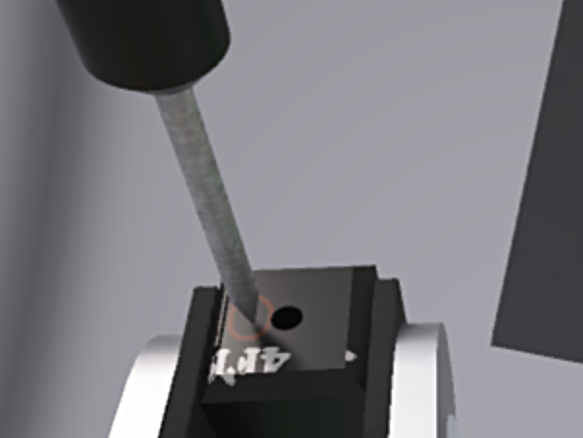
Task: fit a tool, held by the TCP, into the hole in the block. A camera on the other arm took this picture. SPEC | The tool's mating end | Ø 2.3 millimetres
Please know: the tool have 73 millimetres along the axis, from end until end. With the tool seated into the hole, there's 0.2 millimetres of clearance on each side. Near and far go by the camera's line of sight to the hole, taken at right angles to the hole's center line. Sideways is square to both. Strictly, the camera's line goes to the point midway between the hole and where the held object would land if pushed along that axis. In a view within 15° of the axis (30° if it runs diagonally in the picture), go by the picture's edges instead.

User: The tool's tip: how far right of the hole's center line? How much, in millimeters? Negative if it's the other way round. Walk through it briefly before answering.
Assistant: Tip at (253, 321), hole at (286, 318)
Gap along the axis ≈ 0.2 mm
Pushed straight in, it lands at (253, 323)
Its miss has a component of 32.8 px left
Scale that way ≈ 12.93 px/mm
Offset = 32.8 / 12.93 = 2.5 mm
So: -2.5

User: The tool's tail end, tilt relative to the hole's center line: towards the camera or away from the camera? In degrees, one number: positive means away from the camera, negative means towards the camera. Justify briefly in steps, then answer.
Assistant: Tip at (253, 321)
20 mm back along its center line: (184, 125)
If it were straight, that would be at (169, 116)
The difference has a component of 12.4 px towards the camera
At about 10.24 px/mm, that's 12.4 / 10.24 = 1.2 mm
Its tail end leans asin(1.2 / 20) = 3° that way, so its tip points away from the camera
So: -3

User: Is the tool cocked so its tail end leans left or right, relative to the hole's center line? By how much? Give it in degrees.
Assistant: 2° right

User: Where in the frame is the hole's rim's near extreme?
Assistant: (291, 329)

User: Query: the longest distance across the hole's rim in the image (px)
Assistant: 33

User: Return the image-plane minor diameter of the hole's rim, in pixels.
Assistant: 24

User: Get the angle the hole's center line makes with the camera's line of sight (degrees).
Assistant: 42
